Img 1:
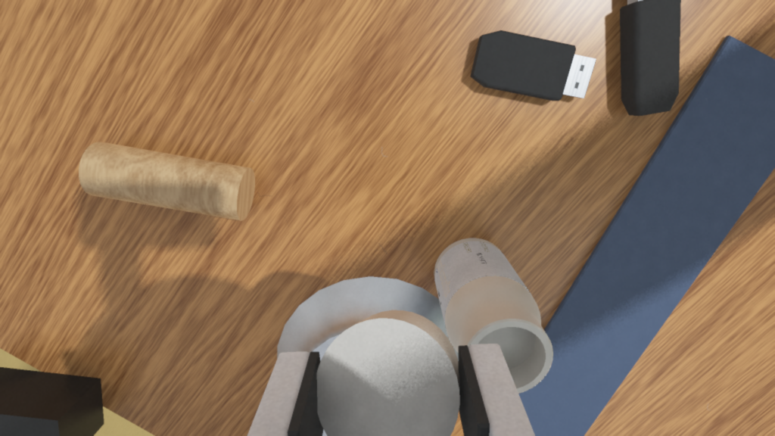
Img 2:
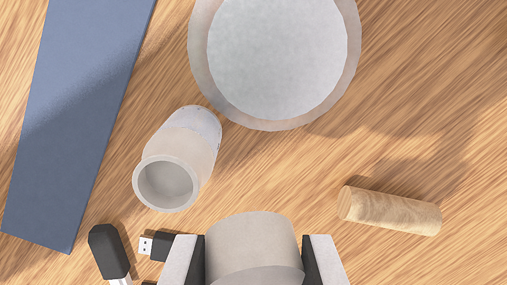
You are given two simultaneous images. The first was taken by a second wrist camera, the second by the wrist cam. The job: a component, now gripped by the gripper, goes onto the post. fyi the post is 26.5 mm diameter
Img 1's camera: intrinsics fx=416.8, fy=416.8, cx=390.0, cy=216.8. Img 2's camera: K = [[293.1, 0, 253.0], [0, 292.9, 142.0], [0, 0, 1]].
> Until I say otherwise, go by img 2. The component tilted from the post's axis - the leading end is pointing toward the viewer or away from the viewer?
Toward
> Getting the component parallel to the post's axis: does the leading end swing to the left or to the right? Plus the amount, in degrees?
Right, 14°
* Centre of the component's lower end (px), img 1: (397, 372)
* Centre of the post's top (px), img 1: (508, 359)
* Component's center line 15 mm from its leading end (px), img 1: (387, 390)
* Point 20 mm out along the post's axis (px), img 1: (530, 408)
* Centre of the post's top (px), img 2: (165, 185)
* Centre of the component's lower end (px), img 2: (249, 234)
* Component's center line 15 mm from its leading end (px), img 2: (255, 278)
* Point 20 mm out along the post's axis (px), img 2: (148, 217)
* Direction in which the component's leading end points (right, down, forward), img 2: [-0.14, -0.71, 0.69]
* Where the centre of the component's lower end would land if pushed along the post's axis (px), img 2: (249, 206)
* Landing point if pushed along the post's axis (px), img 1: (396, 335)
